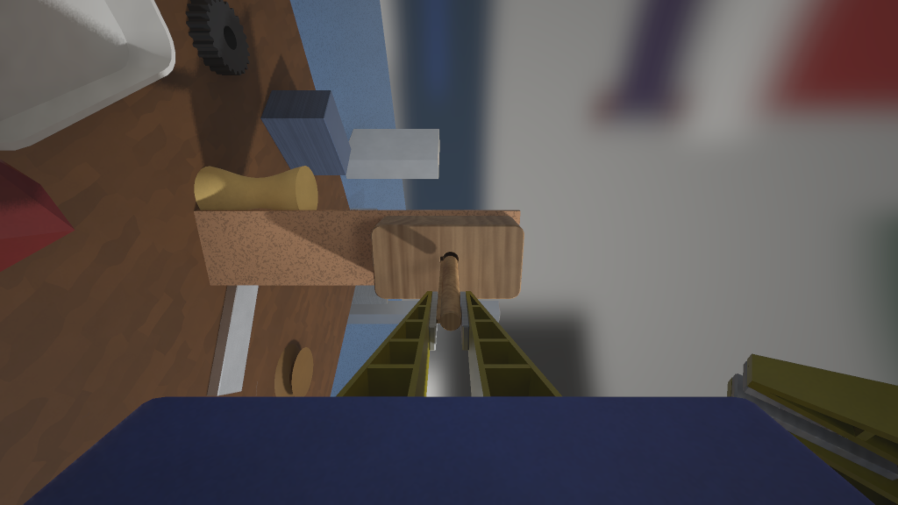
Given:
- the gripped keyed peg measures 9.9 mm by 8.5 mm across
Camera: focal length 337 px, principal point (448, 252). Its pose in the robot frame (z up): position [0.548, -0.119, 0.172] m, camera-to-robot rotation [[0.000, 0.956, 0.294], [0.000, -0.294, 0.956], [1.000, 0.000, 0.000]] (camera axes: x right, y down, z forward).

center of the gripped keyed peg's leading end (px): (450, 262)
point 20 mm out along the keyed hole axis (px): (450, 270)
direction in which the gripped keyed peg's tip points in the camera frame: [0.00, -0.29, 0.96]
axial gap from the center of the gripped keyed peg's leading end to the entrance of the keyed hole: 4.9 mm
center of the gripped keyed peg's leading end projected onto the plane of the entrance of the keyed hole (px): (450, 259)
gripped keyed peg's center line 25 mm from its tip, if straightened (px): (450, 277)
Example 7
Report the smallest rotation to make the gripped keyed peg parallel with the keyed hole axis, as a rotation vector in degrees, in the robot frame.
[0, 0, 0]
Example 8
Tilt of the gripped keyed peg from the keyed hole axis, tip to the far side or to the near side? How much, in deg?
0°
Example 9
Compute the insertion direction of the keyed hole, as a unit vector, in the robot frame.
[0.00, 1.00, 0.00]
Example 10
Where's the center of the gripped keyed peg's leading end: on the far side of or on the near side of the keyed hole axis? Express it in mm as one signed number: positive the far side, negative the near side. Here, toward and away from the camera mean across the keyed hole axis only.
0.3
